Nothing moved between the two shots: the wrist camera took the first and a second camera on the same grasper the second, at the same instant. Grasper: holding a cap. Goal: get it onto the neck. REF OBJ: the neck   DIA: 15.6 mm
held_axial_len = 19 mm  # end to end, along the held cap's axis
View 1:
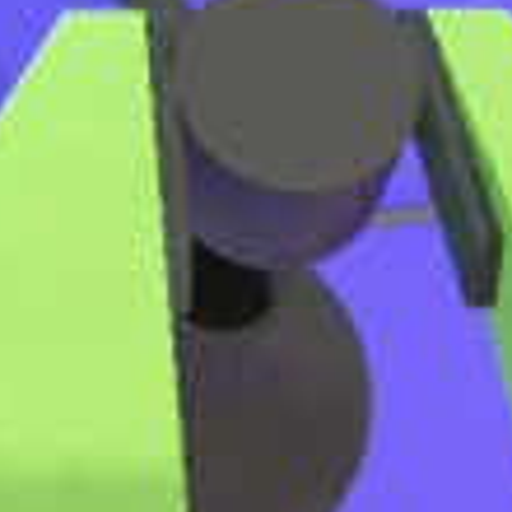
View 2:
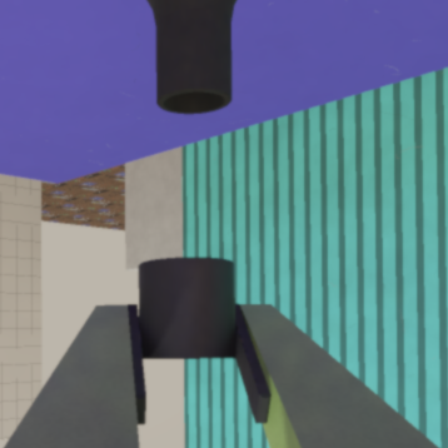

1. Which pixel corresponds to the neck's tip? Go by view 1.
x=220, y=273
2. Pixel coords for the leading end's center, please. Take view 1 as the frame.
x=273, y=166
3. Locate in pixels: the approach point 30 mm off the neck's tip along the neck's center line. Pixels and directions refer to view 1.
x=243, y=160
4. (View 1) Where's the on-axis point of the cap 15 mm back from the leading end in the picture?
x=292, y=98
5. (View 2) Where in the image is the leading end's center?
x=185, y=263
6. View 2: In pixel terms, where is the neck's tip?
x=194, y=102
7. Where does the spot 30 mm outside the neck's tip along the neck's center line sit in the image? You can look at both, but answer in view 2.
x=195, y=246
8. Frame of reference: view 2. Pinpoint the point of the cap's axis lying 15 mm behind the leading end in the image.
x=186, y=337
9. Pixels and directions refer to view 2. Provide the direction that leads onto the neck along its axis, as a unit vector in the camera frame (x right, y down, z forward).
[-0.01, -1.00, 0.02]
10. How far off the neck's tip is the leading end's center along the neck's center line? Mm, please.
33.7 mm
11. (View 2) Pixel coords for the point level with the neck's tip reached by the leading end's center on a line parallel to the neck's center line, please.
x=184, y=99
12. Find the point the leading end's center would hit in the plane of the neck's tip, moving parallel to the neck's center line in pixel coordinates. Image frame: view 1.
x=242, y=293
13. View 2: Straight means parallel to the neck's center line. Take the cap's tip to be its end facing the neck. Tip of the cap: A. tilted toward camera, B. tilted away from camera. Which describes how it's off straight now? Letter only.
B
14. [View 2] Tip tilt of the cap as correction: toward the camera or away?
As correction, the tip should be tilted 2° toward the camera.
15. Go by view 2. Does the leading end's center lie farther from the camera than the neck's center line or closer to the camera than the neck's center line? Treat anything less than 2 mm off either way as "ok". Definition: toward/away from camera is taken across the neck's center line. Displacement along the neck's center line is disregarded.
Closer
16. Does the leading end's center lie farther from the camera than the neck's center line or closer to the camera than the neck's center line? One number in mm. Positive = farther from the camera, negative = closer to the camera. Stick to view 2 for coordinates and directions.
-2.5
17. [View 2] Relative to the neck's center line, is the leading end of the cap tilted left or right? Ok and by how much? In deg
0°
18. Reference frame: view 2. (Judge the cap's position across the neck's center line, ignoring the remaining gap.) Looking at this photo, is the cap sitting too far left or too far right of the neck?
It's sitting too far left.
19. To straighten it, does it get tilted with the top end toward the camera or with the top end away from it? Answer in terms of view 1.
Top away
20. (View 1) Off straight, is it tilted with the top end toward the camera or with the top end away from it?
Top toward
